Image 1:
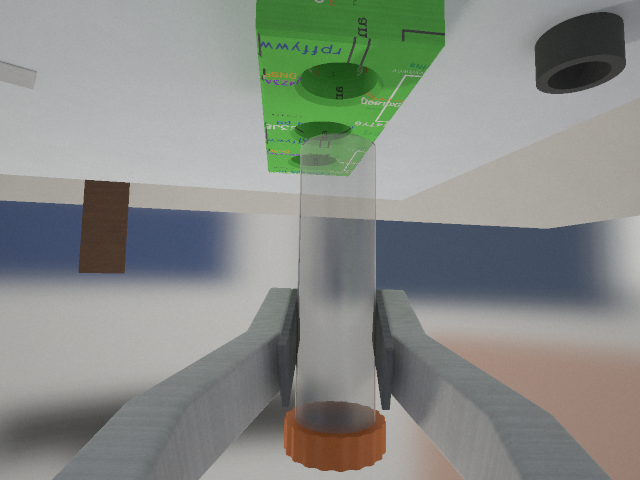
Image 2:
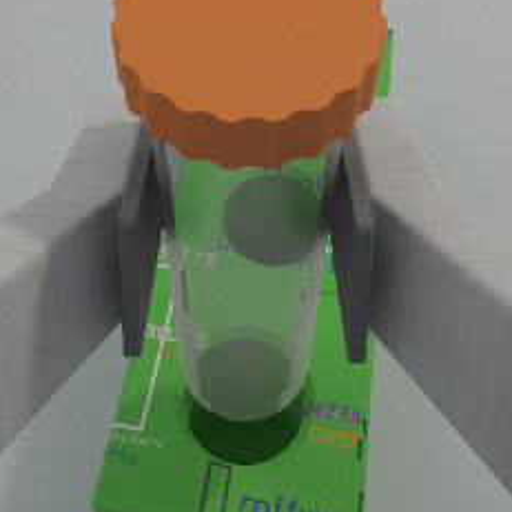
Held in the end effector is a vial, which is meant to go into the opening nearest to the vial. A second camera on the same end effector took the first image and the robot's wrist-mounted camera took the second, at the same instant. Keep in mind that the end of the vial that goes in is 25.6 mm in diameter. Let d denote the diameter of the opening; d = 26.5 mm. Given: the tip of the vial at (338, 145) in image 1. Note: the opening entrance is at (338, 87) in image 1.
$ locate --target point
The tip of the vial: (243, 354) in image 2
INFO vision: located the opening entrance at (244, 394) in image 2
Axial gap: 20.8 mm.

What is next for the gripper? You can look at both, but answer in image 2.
It's lined up and straight, so push it straight in.
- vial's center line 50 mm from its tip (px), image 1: (336, 293)
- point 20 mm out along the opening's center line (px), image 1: (338, 143)
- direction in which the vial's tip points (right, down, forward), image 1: [0.02, -1.00, 0.09]
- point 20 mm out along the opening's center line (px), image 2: (244, 356)
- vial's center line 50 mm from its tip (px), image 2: (245, 223)
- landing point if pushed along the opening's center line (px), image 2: (243, 394)
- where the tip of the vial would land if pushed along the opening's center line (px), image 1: (339, 87)
